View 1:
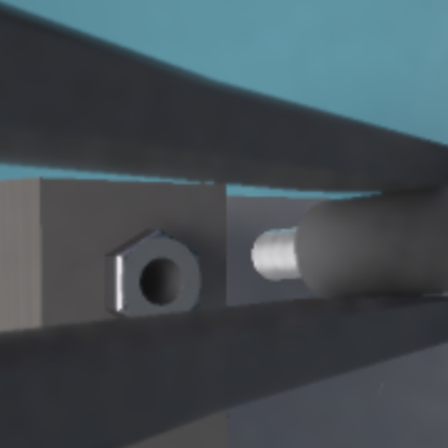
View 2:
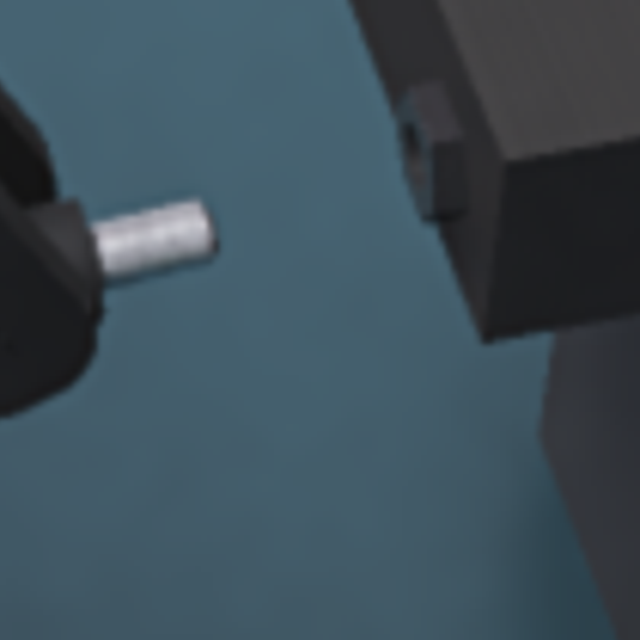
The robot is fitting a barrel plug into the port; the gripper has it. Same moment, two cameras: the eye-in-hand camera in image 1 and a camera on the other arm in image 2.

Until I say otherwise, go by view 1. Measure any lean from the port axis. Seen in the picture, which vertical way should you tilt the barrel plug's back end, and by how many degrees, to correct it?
Down, 3°
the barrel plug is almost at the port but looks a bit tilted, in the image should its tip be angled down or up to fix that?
its tip should be angled up.
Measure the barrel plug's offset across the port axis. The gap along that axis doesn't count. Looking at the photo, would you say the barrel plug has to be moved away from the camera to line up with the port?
No
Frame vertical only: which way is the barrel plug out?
Toward the top
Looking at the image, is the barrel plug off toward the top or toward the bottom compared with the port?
It's off toward the top of the image.
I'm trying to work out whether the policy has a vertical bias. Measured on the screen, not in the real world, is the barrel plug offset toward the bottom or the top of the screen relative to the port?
Top
